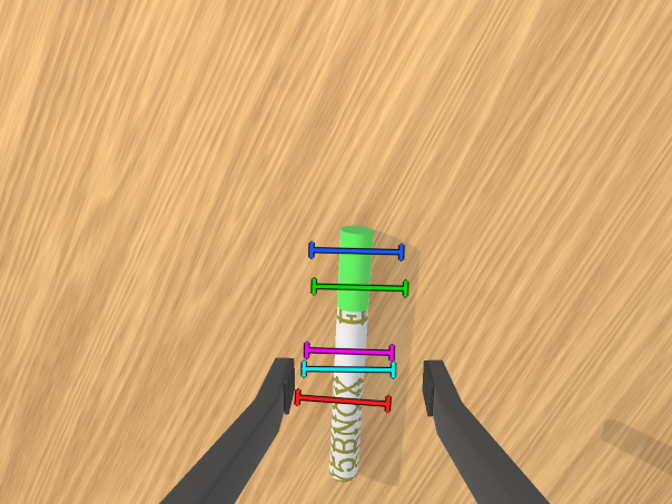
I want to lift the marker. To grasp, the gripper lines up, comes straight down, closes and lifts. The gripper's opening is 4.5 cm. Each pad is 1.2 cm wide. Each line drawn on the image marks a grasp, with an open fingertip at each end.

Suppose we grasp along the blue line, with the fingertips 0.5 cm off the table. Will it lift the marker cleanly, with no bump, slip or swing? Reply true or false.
true
